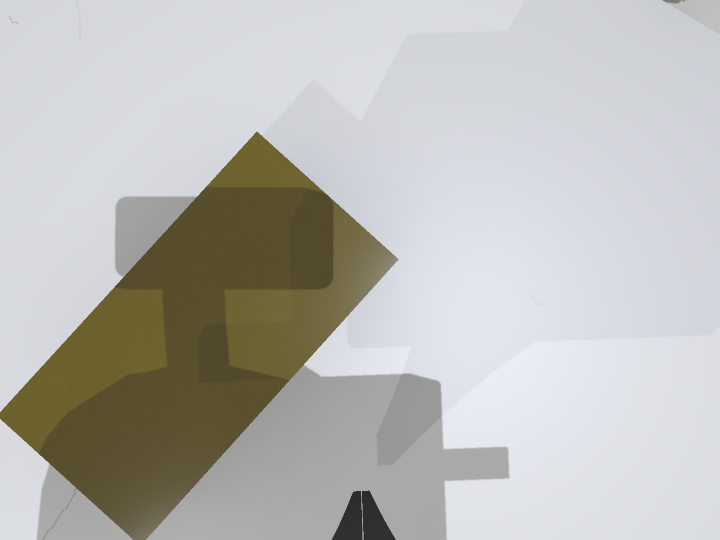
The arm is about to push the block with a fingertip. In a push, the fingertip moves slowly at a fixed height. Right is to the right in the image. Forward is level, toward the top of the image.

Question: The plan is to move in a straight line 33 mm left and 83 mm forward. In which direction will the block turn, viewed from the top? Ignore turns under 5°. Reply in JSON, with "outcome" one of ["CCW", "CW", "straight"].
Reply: {"outcome": "CCW"}

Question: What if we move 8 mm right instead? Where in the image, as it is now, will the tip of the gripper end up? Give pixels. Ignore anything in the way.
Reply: [389, 505]

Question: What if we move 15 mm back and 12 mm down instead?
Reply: [361, 538]
